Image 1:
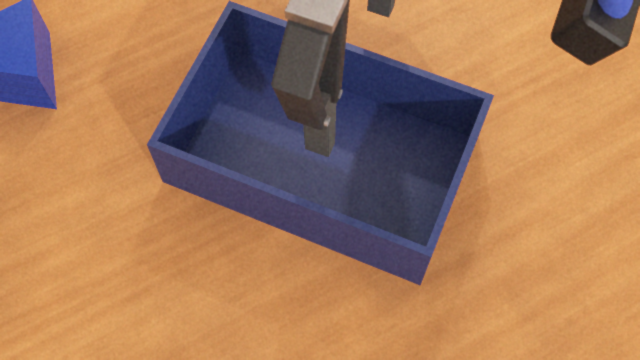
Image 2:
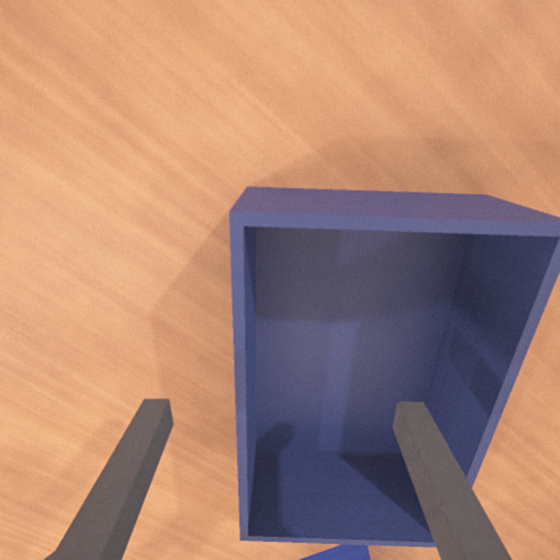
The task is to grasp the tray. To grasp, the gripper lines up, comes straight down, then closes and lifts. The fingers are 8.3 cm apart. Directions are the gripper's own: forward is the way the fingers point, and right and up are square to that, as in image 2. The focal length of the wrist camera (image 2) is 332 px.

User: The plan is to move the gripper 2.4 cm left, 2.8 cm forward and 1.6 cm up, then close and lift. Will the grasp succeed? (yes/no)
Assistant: yes

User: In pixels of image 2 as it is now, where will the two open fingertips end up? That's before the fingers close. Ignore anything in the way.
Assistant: (130, 333) and (323, 335)

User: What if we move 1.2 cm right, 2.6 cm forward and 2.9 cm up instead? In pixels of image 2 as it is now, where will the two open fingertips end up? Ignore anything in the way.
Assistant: (211, 311) and (415, 313)

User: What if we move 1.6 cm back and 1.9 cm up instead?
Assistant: (146, 406) and (419, 410)
